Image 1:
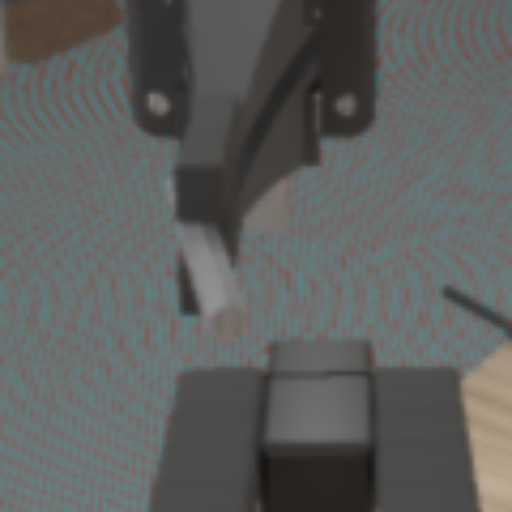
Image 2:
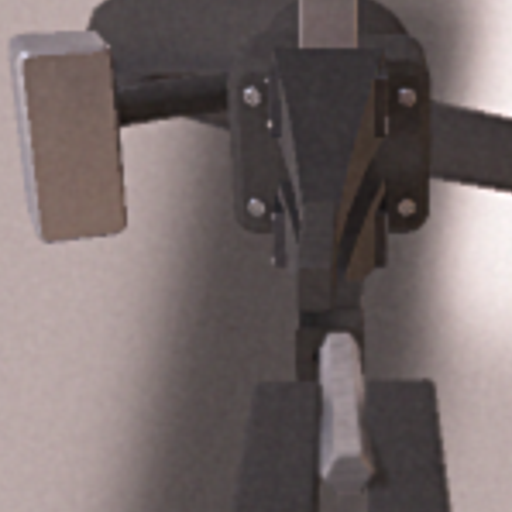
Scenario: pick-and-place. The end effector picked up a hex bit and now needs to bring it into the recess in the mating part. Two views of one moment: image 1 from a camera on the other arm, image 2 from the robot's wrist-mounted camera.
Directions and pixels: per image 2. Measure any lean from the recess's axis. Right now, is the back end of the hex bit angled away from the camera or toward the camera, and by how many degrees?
Toward the camera, 12 degrees
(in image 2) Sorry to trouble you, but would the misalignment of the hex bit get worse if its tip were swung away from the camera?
Yes
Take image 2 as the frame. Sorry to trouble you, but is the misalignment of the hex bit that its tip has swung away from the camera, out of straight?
Yes
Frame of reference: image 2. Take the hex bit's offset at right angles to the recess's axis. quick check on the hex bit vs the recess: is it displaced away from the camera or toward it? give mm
toward the camera, 13 mm
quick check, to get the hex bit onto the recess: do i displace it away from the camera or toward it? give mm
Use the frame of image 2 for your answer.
away from the camera, 13 mm
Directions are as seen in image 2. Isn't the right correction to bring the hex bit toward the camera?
No
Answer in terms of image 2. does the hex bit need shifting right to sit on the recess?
no
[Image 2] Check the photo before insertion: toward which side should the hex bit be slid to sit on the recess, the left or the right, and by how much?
The left, 2 mm
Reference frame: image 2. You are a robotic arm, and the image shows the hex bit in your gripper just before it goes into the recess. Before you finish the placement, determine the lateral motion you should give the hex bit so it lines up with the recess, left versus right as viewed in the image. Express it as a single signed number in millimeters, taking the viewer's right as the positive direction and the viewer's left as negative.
-2 mm
